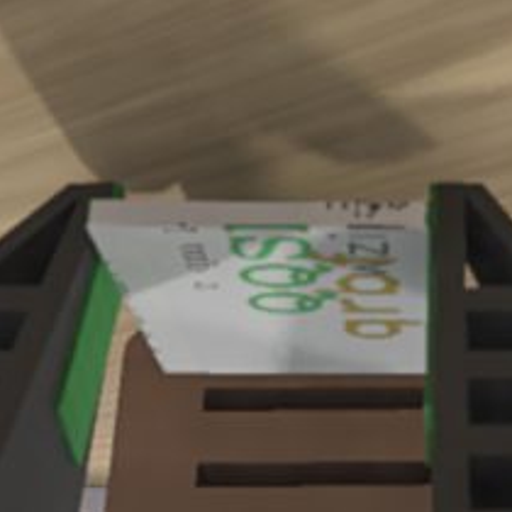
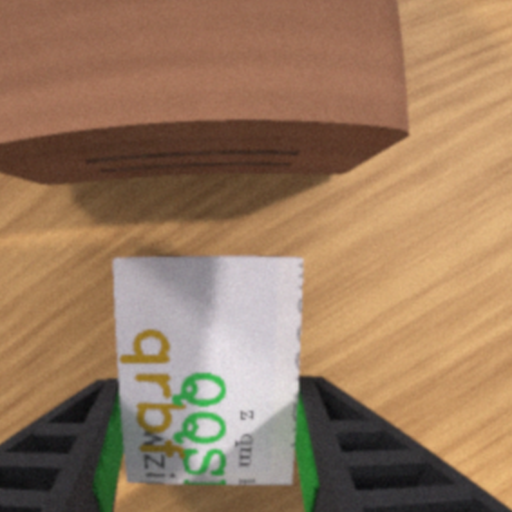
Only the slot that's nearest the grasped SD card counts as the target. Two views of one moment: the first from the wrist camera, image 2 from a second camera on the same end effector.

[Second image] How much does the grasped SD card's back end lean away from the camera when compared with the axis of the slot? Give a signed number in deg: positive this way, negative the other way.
1

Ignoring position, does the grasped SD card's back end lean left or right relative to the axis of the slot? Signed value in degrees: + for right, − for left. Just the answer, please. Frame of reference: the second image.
-1

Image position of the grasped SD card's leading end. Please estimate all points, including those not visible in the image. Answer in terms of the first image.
[297, 362]

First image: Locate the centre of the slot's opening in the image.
[324, 398]

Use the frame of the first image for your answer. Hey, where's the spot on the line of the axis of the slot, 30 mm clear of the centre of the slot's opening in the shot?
[292, 290]

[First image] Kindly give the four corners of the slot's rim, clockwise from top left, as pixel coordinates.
[203, 388], [445, 385], [446, 409], [201, 412]

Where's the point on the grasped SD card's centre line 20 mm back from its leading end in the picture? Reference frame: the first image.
[275, 278]

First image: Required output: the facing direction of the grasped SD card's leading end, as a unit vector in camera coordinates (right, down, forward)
[-0.02, 0.51, 0.86]

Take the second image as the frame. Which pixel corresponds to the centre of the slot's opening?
[194, 164]

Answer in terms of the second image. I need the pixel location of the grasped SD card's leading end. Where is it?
[207, 255]

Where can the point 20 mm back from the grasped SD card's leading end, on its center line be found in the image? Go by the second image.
[208, 404]

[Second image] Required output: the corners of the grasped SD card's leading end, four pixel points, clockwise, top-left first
[113, 258], [116, 257], [300, 256], [303, 257]

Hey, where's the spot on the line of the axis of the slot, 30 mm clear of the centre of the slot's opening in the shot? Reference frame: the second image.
[199, 392]

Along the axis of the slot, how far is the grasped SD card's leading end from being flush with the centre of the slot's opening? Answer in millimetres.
11.9 mm

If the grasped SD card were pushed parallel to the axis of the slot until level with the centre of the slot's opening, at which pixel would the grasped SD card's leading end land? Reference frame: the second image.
[205, 164]

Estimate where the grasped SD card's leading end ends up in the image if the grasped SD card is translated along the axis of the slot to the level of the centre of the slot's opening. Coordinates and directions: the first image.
[309, 399]

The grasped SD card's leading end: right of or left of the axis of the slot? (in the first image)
left
